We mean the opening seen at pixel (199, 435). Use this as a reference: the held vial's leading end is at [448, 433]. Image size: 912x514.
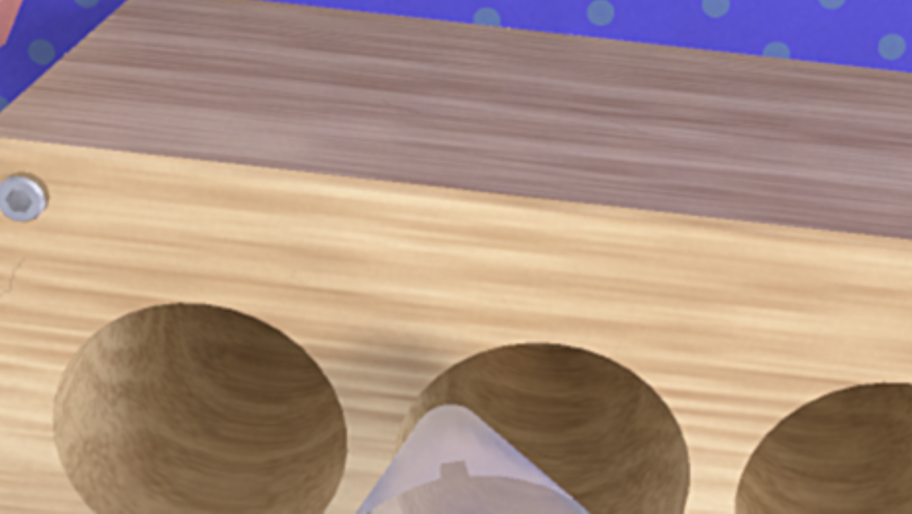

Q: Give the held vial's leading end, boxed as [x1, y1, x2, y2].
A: [414, 404, 481, 462]
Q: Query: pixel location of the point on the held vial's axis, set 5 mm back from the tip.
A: [451, 464]
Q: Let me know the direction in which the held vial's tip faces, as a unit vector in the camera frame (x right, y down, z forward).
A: [-0.14, -0.27, 0.95]
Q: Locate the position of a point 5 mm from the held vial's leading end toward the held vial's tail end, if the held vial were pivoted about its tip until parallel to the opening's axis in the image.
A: [442, 464]
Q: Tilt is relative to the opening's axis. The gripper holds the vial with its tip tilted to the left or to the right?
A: The tip is tilted to the left.
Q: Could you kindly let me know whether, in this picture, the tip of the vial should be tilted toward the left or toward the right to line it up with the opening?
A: The tip should be tilted toward the right.
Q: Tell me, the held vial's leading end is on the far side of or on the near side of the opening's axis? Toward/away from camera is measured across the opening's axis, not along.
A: near side
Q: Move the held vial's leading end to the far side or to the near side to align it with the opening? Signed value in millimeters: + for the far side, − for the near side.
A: 10.4
